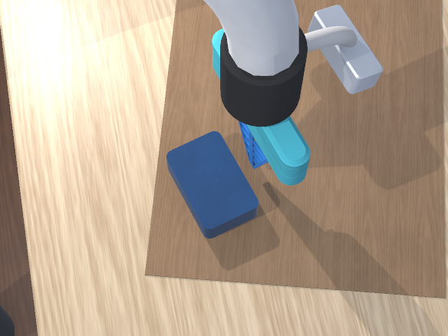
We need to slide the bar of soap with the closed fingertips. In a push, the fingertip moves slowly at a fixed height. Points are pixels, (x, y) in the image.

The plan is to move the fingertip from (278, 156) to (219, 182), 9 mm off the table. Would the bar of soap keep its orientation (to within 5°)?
Yes
